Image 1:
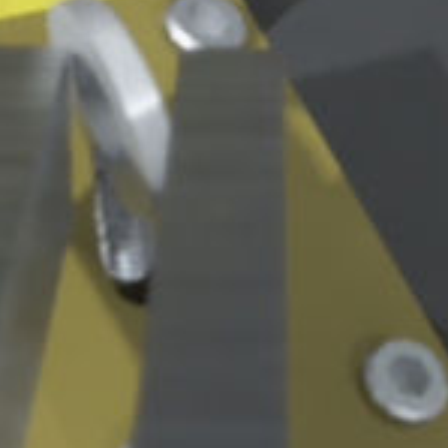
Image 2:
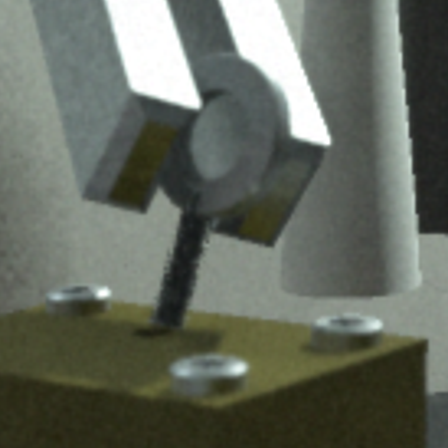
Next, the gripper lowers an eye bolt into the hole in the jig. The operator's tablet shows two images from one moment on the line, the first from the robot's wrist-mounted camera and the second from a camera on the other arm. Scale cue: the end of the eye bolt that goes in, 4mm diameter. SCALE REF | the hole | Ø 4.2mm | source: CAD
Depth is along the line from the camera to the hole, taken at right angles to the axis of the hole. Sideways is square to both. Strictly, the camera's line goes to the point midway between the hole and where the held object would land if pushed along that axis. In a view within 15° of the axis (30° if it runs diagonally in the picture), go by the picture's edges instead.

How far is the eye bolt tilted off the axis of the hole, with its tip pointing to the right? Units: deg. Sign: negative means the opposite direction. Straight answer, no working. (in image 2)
-17.6
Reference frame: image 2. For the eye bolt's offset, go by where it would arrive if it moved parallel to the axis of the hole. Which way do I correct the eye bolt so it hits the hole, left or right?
left
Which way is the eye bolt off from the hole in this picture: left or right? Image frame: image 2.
right
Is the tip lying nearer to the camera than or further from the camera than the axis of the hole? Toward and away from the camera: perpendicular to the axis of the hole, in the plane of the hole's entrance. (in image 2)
Nearer
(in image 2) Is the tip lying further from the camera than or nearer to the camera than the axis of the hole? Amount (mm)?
Nearer, 1 mm
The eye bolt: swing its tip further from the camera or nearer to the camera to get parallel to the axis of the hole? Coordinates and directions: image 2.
Further
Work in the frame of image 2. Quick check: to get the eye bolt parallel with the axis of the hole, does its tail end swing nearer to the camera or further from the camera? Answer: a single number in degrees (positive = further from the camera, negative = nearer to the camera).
-6.5
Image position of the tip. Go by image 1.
(128, 258)
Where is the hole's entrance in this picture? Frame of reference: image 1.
(138, 281)
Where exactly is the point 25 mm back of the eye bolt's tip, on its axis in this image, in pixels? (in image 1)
(109, 46)
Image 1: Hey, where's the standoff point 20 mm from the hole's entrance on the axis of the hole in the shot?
(221, 131)
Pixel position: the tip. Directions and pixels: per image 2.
(166, 326)
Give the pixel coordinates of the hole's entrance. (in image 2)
(151, 332)
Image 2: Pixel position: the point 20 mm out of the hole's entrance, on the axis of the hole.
(145, 125)
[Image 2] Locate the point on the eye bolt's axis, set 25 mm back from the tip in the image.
(237, 71)
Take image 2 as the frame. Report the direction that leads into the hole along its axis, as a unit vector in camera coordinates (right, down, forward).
[0.05, 0.93, 0.36]
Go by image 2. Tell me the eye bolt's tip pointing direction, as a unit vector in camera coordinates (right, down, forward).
[-0.26, 0.93, 0.26]
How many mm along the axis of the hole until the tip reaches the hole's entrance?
1 mm
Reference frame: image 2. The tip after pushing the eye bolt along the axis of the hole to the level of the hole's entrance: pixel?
(166, 333)
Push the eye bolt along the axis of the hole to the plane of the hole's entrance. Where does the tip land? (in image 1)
(126, 263)
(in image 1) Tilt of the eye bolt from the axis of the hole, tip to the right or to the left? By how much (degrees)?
Right, 17.5°
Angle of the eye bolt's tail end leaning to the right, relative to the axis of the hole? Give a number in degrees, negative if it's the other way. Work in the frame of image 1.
-17.5
